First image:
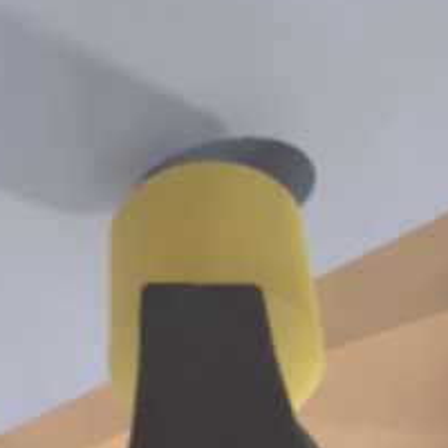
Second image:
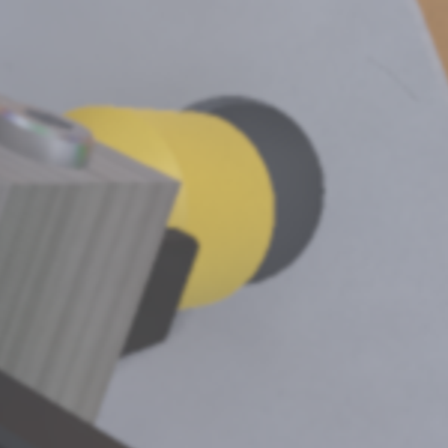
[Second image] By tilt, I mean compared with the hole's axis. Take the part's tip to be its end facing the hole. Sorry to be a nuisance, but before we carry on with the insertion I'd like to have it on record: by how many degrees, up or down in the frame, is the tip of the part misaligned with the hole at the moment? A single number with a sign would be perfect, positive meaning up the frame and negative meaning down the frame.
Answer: +2°
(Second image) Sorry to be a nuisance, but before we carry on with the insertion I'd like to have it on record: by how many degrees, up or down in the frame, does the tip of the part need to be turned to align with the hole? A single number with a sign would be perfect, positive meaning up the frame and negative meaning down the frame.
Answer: -2°
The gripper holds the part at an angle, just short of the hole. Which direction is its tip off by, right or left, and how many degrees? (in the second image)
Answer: Right, 19 degrees
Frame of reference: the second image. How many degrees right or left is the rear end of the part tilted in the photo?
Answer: 19° left.
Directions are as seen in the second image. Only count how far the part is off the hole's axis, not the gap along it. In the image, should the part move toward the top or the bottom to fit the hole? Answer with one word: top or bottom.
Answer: top
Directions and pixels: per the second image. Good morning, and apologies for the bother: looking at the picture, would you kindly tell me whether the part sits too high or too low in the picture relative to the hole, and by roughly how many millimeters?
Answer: Too low, by 2 mm
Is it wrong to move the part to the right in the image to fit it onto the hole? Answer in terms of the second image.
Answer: No
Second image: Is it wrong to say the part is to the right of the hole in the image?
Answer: Yes
